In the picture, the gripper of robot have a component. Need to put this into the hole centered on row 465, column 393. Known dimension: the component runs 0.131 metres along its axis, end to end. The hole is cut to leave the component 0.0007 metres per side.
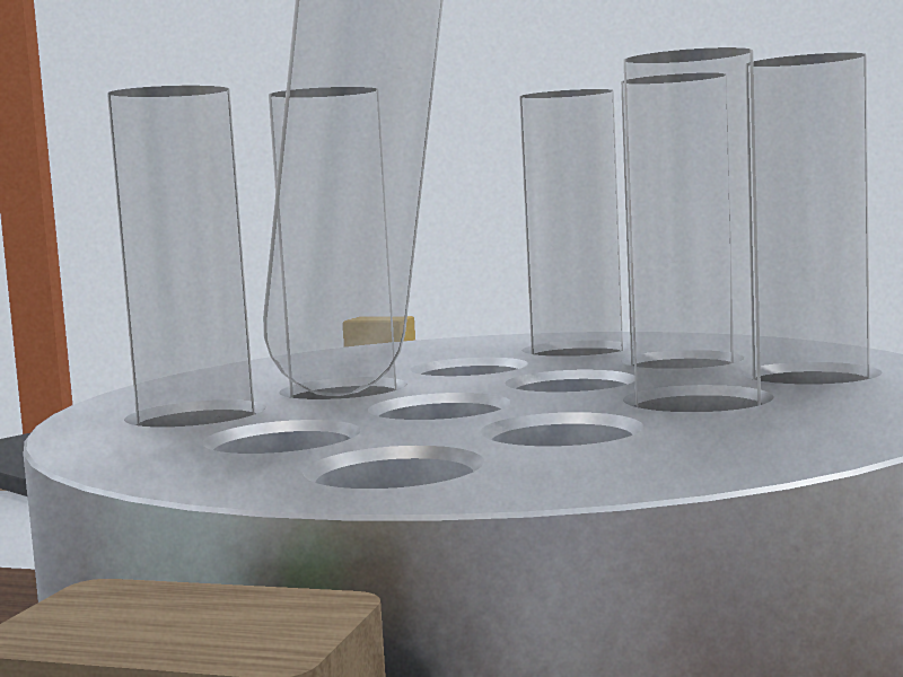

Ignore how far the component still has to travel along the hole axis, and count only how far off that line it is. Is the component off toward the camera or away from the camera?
away from the camera
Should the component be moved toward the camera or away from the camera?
toward the camera
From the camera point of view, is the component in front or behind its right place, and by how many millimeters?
Behind, 16.3 mm
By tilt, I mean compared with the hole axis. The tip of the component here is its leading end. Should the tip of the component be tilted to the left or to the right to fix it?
The tip should be tilted to the right.
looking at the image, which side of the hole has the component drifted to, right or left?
left
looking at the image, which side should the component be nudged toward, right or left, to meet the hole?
right
